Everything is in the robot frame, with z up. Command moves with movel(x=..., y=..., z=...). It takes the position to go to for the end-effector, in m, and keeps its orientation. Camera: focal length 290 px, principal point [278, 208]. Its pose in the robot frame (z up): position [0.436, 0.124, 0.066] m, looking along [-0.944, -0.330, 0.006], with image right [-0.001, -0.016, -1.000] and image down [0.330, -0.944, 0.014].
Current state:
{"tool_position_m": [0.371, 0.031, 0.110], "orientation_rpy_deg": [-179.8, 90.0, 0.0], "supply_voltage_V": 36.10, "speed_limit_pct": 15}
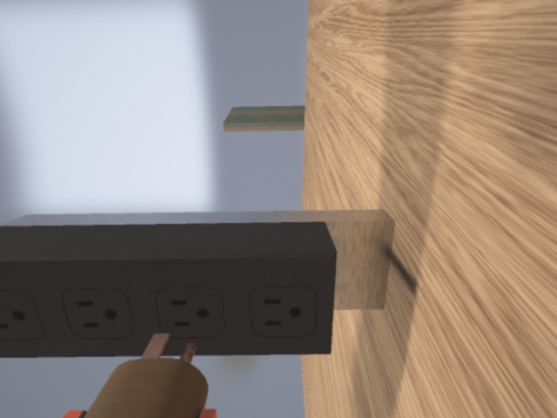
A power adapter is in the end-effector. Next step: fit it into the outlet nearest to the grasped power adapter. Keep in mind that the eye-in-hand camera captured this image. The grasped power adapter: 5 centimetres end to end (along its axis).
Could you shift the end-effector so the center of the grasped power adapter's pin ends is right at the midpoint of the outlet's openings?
movel(x=0.350, y=0.031, z=0.110)

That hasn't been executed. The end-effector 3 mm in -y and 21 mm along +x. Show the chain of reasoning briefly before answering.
Now at [0.371, 0.031, 0.110]
Move by [0.021, -0.003, 0.000]
x: 0.371 + 0.021 = 0.392
y: 0.031 - 0.003 = 0.028
z: 0.110 + 0.000 = 0.110
Answer: movel(x=0.392, y=0.028, z=0.110)
